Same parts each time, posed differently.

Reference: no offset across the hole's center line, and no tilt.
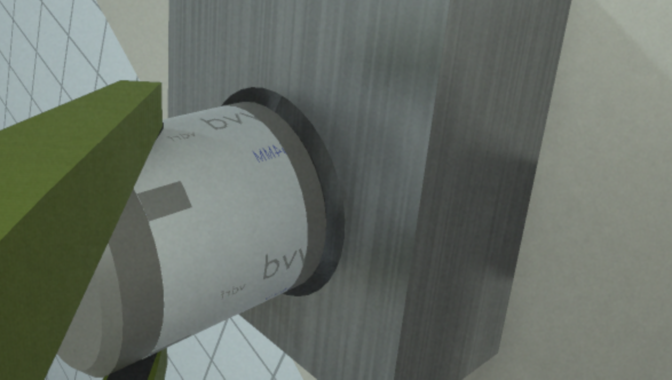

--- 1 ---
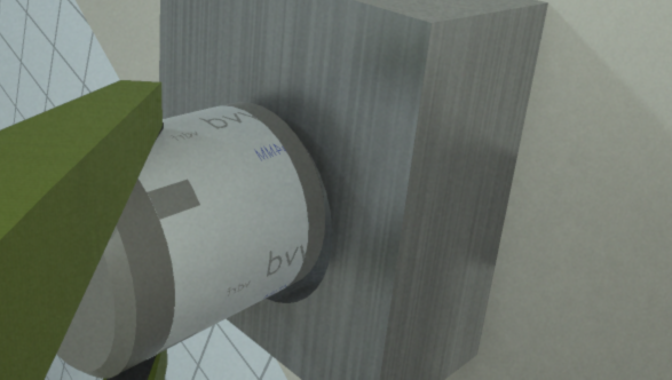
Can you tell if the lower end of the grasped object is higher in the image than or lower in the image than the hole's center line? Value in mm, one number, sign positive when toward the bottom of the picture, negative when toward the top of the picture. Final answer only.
-1.9
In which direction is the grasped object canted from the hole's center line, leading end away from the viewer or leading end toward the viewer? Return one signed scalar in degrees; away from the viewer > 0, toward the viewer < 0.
+2
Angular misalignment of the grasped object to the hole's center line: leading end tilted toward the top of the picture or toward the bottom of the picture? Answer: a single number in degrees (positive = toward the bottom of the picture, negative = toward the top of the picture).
-1
